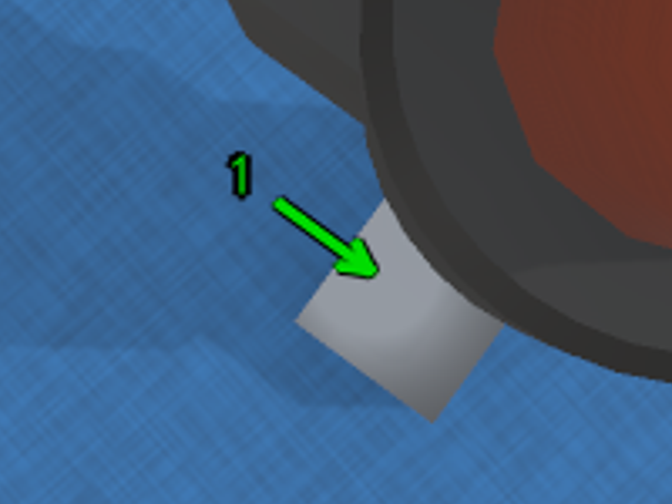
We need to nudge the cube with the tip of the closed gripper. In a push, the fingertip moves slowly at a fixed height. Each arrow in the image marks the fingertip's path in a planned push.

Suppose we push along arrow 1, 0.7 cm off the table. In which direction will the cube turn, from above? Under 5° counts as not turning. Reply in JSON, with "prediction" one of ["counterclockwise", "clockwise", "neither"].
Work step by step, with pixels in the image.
The push goes from [279, 203] to [370, 270].
In the image, it goes mostly right.
The center of mass is at [411, 301].
The push's line passes through the center of mass.
Pushing right, through the center of mass, slides it with almost no turn.
Answer: {"prediction": "neither"}
